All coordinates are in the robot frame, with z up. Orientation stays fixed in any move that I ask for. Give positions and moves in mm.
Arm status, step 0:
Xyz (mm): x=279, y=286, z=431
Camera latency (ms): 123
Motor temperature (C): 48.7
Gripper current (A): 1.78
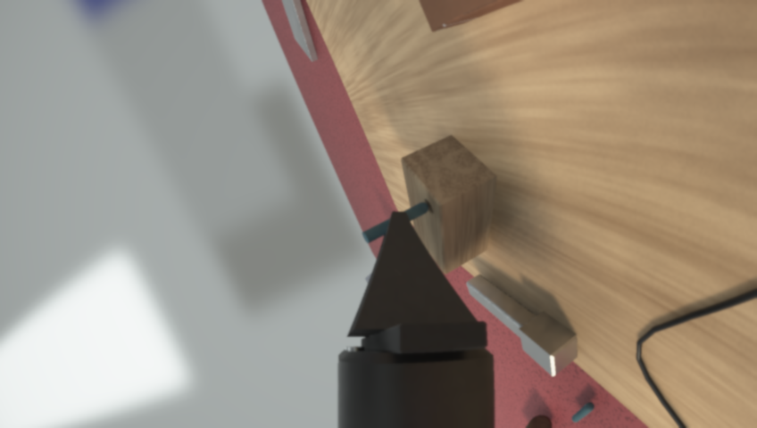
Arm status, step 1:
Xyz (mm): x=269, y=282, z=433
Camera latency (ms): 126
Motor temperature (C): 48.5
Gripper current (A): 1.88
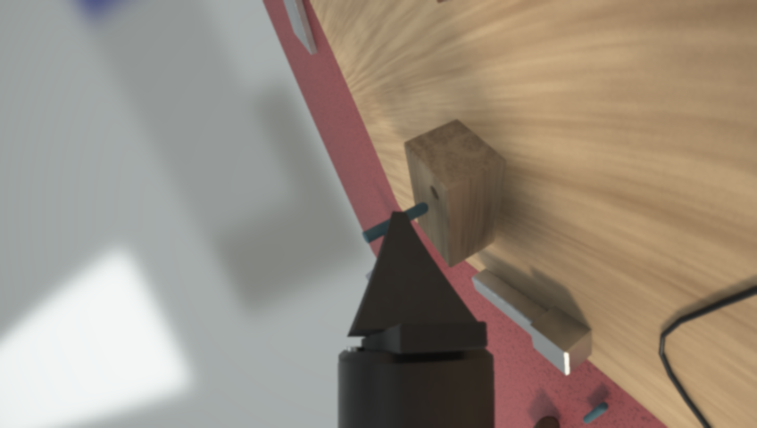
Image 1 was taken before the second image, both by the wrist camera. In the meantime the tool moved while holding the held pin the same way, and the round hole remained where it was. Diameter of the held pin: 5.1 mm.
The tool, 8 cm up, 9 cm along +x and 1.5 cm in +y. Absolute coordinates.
x=359, y=297, z=513

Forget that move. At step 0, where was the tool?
x=279, y=286, z=431
